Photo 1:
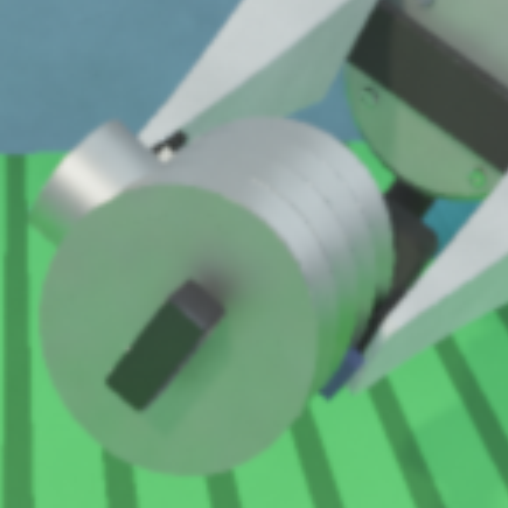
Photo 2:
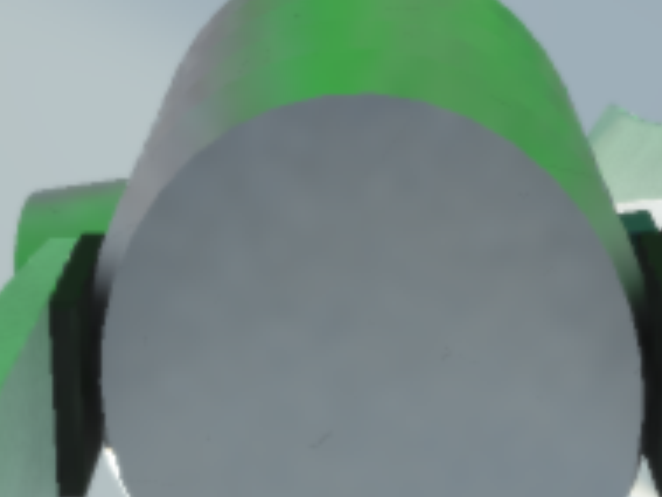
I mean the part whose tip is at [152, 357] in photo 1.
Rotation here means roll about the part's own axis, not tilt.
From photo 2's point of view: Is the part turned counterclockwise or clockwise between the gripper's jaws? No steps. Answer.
Counterclockwise
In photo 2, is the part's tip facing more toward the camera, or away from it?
Away
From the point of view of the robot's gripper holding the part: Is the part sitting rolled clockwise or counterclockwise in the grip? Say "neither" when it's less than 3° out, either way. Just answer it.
Counterclockwise
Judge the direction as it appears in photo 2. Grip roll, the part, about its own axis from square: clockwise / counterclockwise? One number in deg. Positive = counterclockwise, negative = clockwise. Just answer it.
8
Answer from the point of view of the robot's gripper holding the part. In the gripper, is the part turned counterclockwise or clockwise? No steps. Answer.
Counterclockwise
